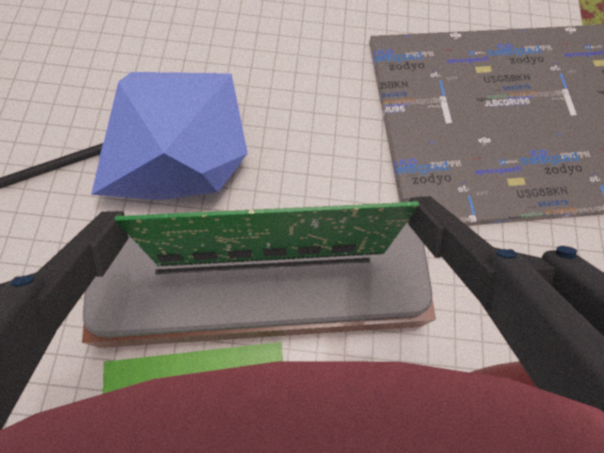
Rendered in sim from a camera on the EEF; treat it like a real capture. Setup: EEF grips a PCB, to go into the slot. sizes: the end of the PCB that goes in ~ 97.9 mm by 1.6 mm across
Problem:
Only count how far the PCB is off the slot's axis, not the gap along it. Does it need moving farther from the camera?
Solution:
Yes.
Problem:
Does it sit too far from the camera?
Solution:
No.
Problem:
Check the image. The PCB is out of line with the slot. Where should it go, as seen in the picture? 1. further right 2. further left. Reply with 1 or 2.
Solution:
2
